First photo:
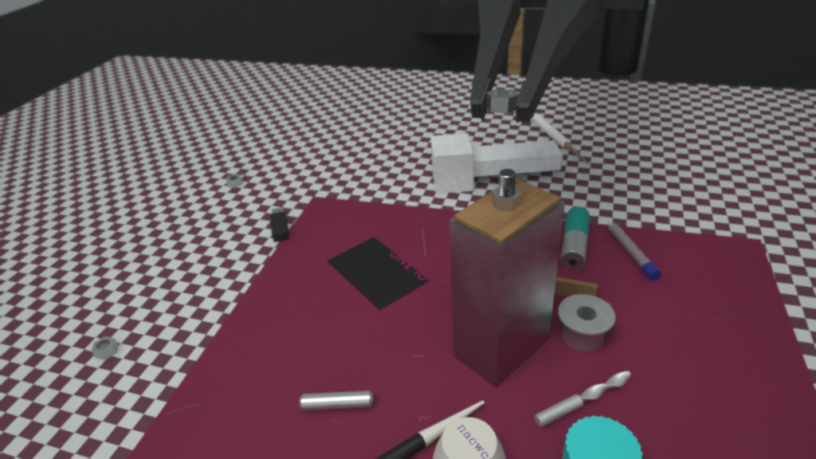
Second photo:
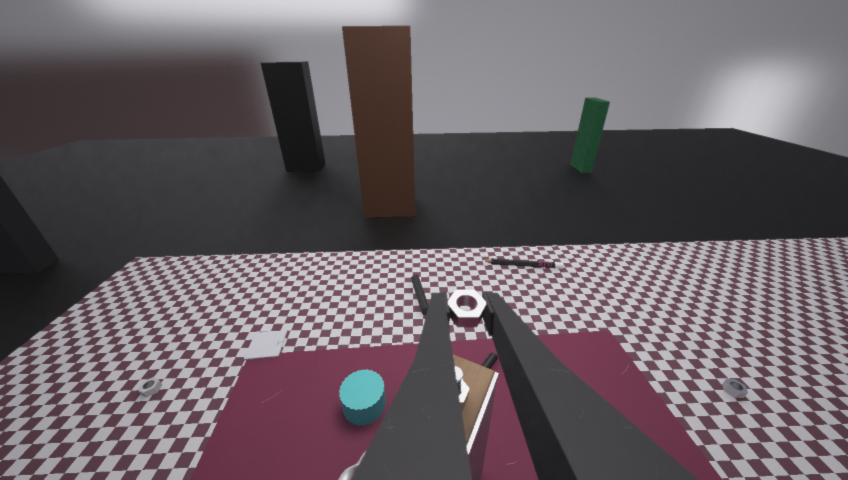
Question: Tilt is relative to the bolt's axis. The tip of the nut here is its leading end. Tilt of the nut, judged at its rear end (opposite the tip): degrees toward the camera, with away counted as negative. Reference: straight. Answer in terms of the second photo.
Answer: 8°
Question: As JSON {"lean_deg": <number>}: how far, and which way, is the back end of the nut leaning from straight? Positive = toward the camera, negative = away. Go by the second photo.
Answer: {"lean_deg": 8}
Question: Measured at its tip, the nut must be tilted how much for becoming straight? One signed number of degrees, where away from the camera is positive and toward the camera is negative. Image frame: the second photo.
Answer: -8°
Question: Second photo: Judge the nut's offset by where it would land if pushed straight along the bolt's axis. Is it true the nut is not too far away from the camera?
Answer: No
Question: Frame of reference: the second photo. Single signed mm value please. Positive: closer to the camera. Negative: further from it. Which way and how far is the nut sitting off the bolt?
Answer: -2.6
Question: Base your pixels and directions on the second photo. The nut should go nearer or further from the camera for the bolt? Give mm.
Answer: Nearer, 2.6 mm.
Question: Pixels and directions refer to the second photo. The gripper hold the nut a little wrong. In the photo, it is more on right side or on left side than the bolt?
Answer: Right side
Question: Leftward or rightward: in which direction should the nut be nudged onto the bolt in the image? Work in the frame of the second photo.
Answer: Leftward
